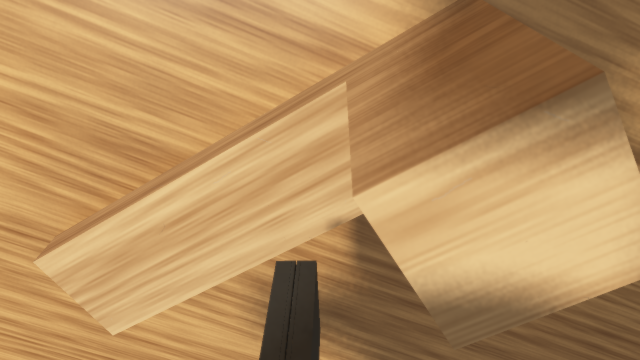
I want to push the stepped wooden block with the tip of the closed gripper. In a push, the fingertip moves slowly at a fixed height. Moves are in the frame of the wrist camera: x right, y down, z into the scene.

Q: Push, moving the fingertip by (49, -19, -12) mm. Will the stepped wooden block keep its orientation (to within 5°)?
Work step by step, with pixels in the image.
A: The push goes from (299, 296) to (543, 213).
In the image, it goes mostly right.
The center of mass is at (349, 174). Projected to the push's height, it's at (350, 214).
The push's line passes below the center of mass.
Pushing right, below the center of mass, turns it counterclockwise.
Answer: No
